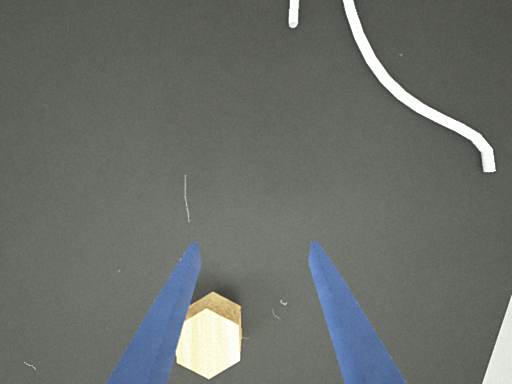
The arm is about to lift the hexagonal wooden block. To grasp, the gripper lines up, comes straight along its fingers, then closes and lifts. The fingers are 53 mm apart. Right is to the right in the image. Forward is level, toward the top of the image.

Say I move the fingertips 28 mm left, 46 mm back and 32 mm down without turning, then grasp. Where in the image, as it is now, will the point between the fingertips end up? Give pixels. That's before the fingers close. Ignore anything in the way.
[210, 307]

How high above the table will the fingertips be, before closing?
7 mm

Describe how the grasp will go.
It's held firmly, and lifts cleanly.

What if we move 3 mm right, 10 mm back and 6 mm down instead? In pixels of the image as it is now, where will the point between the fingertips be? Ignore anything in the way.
[260, 267]

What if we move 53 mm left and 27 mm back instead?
[145, 307]
